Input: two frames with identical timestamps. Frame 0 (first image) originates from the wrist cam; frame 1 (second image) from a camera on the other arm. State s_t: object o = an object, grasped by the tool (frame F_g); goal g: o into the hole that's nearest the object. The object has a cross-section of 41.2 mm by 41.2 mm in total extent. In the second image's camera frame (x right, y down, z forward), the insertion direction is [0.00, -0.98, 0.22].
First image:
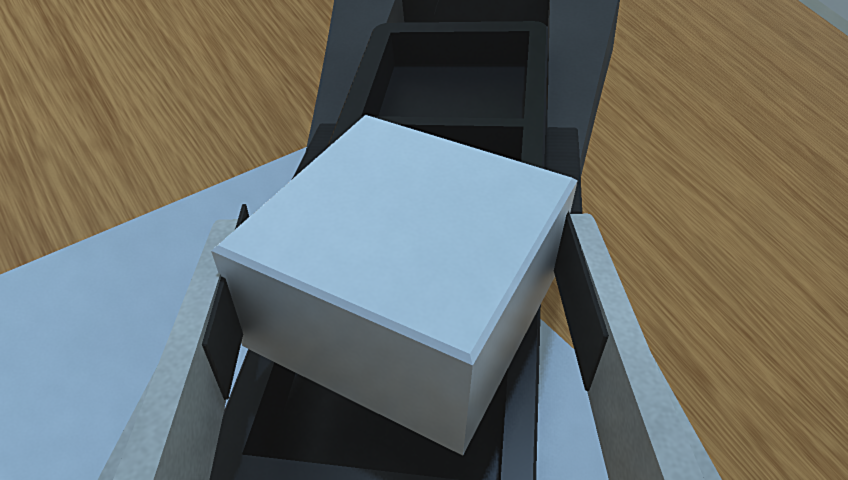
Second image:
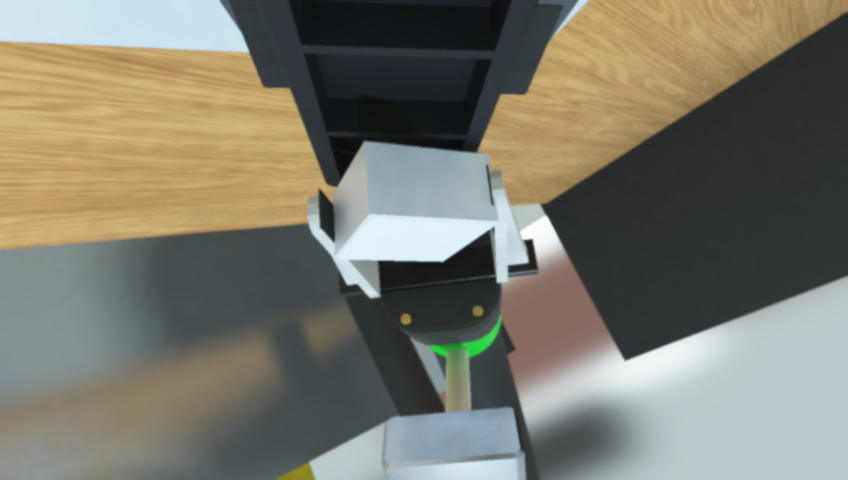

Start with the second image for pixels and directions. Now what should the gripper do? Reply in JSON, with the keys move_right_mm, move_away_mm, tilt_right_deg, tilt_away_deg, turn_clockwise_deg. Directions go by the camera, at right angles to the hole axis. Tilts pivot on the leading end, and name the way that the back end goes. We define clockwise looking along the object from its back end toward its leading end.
{"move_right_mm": -3.2, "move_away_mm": 5.2, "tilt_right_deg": -5, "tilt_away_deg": 6, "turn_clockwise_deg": -19}
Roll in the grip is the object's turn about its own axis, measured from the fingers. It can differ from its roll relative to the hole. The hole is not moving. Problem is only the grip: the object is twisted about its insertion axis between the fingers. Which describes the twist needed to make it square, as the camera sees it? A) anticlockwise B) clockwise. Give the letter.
A
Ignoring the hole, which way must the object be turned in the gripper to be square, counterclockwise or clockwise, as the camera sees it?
It must be turned counterclockwise in the gripper.
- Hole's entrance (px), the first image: [390, 353]
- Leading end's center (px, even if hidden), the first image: [408, 311]
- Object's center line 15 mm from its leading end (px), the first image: [407, 251]
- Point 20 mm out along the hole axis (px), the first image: [373, 287]
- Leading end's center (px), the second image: [405, 174]
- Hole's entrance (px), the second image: [396, 162]
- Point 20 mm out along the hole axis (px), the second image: [396, 217]
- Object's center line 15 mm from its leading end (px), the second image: [409, 216]
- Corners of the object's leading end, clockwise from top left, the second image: [366, 140], [485, 153], [436, 200], [334, 193]
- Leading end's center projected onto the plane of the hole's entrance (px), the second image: [406, 157]
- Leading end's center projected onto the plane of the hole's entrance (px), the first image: [412, 330]
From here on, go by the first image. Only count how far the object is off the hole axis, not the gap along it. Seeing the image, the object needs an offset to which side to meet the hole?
The left
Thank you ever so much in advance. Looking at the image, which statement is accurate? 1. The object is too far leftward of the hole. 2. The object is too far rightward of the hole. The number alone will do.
2
